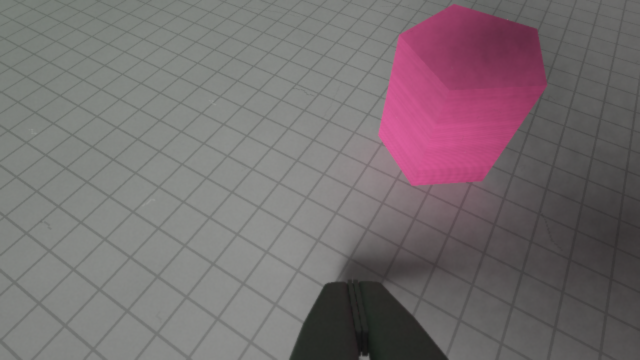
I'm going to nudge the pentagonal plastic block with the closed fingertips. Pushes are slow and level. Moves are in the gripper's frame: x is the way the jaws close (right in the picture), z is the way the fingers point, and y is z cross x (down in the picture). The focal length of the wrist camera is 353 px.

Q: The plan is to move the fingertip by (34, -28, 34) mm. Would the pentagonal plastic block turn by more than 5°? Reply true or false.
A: false
